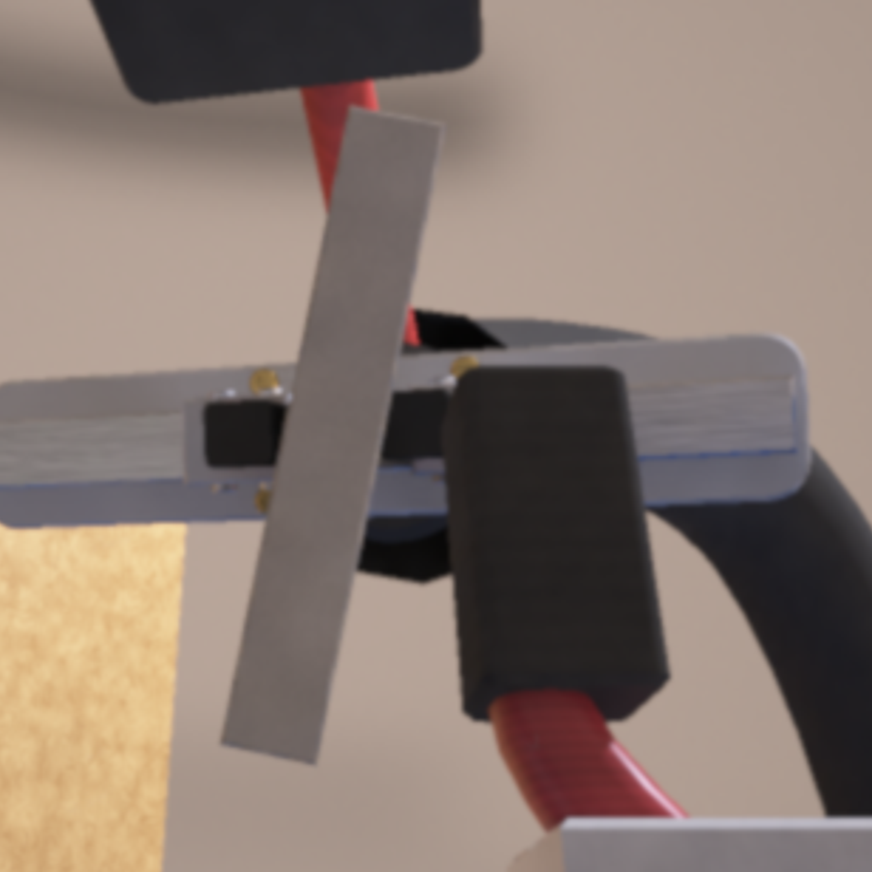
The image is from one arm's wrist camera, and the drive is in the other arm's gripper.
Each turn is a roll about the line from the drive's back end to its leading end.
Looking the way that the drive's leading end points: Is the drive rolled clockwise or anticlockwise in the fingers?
anticlockwise
